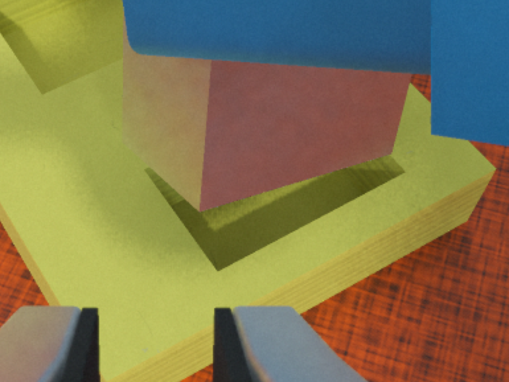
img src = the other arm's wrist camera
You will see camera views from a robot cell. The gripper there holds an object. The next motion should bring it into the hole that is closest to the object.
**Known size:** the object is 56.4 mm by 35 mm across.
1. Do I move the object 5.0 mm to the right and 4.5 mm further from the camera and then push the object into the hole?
No. Swing the object's top 23° nearer to the camera, pivoting on its lower end. Then make that move, and slide it straight in.
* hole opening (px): (273, 170)
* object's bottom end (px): (256, 149)
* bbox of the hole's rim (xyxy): [143, 82, 405, 271]
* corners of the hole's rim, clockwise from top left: (143, 169), (323, 82), (405, 172), (217, 271)
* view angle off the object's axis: 62°
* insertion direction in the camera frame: [0.03, 0.47, 0.88]
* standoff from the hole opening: 13.6 mm
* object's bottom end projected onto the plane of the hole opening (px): (252, 182)
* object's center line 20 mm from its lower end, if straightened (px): (264, 92)
